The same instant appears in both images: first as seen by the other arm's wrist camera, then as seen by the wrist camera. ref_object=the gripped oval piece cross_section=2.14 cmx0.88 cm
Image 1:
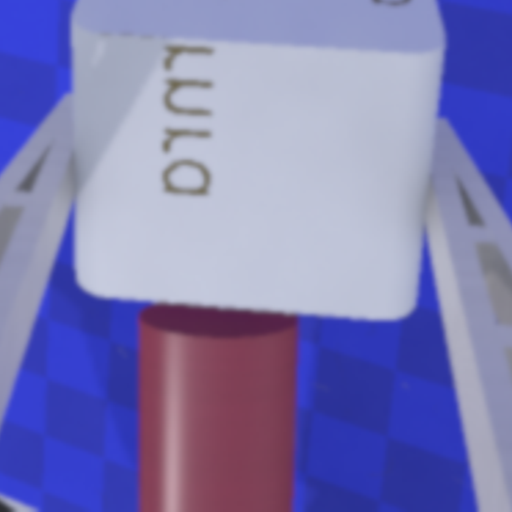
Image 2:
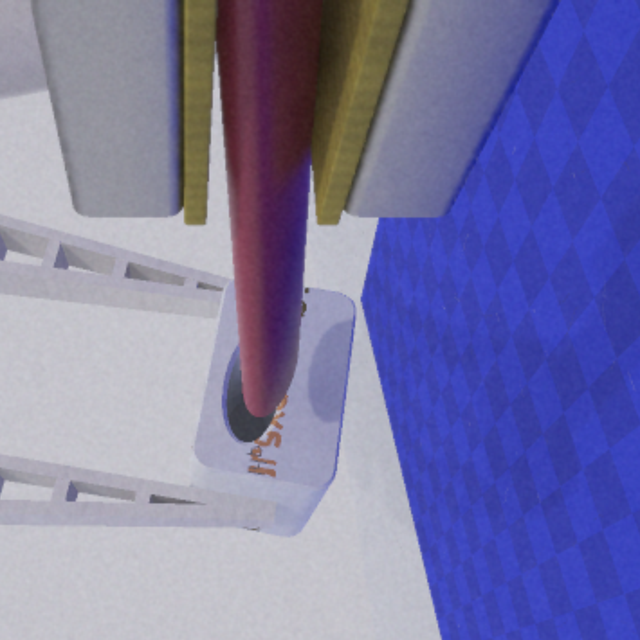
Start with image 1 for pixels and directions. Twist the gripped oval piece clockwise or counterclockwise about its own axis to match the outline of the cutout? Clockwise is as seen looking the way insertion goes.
counterclockwise
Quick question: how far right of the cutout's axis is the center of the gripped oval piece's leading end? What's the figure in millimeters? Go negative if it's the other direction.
-1
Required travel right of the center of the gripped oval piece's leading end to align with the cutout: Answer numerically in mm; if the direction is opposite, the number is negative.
1
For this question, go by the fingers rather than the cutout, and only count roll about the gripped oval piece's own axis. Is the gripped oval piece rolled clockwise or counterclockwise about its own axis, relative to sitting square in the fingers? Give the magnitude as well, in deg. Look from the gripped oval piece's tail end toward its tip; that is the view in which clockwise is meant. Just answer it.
clockwise, 14.9°
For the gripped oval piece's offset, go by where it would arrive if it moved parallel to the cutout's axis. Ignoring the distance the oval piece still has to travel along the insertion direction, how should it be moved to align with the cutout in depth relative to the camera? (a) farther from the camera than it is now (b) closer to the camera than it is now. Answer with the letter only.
b
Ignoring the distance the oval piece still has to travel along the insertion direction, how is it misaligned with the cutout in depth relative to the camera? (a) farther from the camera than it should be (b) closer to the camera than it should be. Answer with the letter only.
a
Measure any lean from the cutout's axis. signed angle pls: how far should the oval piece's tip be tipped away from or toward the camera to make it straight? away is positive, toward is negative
-6.7°
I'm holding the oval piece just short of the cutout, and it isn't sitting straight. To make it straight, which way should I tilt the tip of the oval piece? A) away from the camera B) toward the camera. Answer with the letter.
B
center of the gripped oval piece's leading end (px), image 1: (218, 316)
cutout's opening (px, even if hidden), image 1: (225, 255)
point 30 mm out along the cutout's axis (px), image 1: (218, 435)
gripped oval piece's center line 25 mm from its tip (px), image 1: (216, 476)
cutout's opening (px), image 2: (255, 385)
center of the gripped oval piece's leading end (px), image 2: (271, 362)
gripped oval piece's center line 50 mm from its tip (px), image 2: (270, 139)
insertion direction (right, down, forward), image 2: [0.00, 0.37, 0.93]
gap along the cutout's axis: 11 mm
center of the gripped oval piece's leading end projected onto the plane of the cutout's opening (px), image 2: (264, 389)
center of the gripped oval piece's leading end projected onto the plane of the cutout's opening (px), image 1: (221, 245)
